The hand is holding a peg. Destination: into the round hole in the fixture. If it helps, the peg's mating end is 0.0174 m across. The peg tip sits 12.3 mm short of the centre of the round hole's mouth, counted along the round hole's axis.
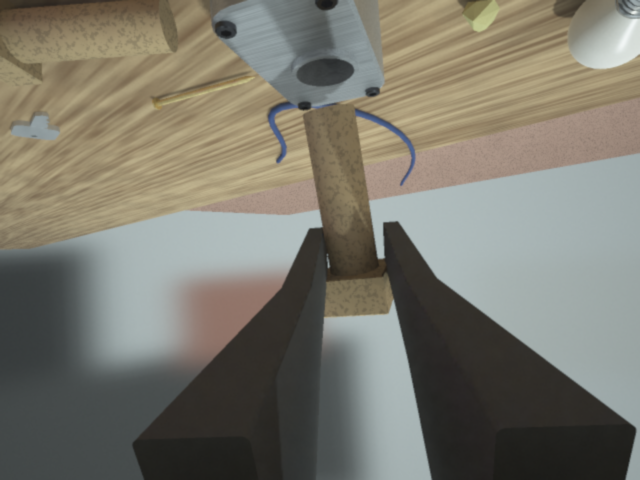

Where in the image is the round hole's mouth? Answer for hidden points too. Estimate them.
[325, 73]

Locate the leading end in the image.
[328, 110]

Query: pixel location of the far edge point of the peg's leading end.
[328, 114]

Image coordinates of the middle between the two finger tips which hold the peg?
[354, 243]

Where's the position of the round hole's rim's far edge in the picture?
[326, 86]

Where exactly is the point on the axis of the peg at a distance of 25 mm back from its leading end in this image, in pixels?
[340, 185]

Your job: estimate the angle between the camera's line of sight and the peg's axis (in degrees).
81

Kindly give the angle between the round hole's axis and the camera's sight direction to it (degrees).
64

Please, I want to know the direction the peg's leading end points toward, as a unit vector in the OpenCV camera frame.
[-0.17, -0.97, -0.16]

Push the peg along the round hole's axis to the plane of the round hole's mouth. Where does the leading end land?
[325, 74]

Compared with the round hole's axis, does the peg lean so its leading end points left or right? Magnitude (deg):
5 degrees left

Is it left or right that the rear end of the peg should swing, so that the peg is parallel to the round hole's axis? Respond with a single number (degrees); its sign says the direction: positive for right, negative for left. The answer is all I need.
-5

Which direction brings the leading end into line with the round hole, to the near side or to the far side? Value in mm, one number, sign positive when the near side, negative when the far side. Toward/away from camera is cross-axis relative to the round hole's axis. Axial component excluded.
0.7

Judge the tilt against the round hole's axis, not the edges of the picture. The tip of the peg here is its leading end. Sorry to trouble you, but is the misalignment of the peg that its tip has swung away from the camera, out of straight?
No

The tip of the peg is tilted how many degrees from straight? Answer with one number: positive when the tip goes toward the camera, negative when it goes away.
+12°
